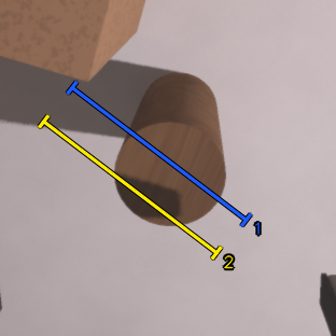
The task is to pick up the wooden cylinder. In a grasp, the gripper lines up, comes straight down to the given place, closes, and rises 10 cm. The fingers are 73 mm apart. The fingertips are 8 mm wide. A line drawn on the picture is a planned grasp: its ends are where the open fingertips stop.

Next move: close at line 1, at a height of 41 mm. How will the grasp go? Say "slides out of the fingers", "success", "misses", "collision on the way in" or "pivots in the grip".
success
